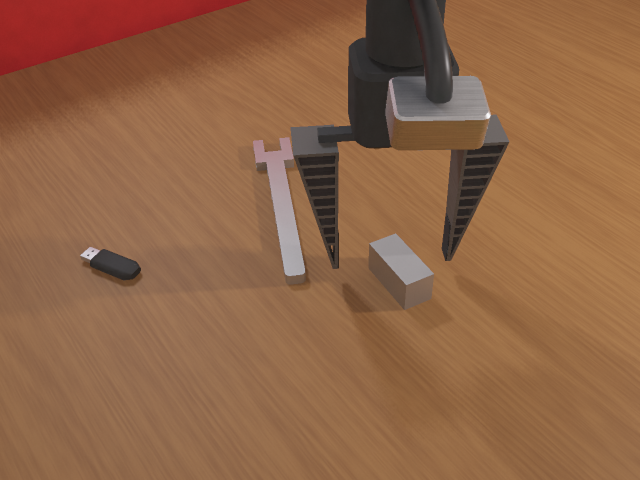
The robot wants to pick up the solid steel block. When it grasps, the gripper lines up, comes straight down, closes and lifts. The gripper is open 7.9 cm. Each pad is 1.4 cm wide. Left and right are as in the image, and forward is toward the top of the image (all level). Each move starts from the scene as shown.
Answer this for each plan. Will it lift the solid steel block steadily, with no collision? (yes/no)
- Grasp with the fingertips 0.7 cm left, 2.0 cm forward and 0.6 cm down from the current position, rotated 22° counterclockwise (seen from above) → no
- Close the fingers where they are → yes
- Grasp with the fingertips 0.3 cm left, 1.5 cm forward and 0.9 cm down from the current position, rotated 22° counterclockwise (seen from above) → yes
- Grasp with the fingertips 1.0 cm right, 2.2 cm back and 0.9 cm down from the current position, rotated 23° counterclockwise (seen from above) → yes
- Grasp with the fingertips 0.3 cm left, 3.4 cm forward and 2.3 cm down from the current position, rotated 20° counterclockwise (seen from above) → no
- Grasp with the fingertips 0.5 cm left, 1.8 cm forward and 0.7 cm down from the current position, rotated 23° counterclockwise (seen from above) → yes
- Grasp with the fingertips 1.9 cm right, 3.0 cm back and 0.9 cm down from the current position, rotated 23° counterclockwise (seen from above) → yes
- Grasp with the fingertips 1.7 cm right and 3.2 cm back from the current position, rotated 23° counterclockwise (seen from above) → yes
